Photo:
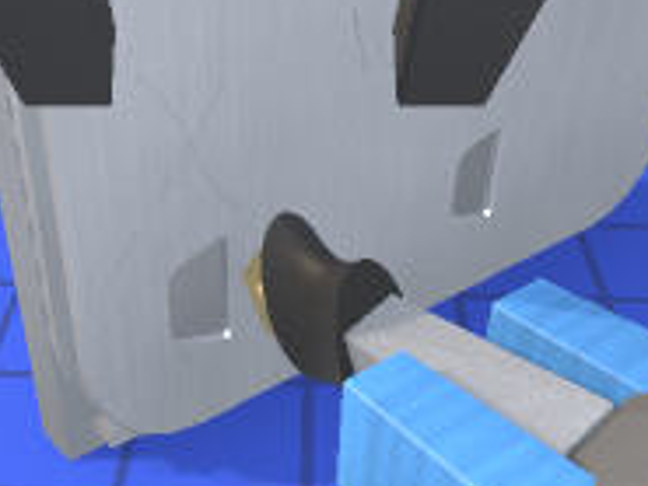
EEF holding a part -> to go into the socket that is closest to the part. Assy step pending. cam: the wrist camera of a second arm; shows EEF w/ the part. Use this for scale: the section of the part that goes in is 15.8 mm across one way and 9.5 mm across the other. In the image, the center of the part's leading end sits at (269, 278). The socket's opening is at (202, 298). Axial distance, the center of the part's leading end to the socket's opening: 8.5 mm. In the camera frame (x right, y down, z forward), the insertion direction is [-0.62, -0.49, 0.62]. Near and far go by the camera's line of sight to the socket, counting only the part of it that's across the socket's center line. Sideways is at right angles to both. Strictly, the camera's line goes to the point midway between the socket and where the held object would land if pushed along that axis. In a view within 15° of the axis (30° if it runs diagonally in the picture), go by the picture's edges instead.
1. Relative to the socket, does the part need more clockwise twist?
Yes.
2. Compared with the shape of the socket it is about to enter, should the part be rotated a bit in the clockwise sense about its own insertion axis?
Yes
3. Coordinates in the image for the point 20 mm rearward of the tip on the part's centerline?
(369, 346)
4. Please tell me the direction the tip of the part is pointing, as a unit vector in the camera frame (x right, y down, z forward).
[-0.62, -0.49, 0.62]
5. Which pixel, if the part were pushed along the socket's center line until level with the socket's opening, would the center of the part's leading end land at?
(231, 253)
